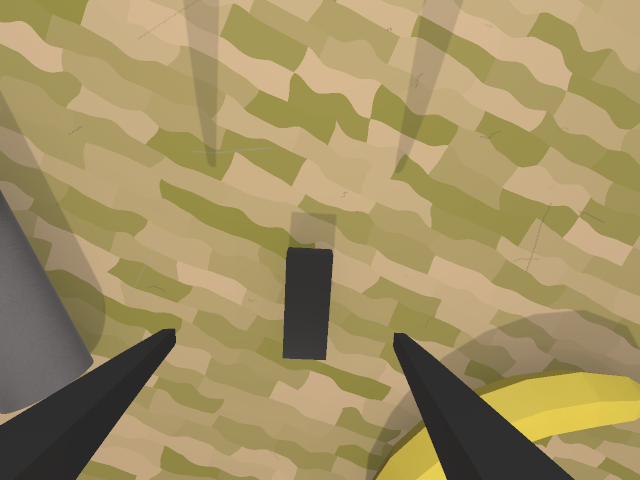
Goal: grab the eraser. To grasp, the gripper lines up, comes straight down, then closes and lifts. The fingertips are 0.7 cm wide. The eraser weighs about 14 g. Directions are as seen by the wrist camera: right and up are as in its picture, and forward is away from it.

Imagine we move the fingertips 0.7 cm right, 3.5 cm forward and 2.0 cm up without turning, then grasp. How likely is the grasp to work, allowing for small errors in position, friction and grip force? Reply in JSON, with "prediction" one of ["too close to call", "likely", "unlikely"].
{"prediction": "likely"}
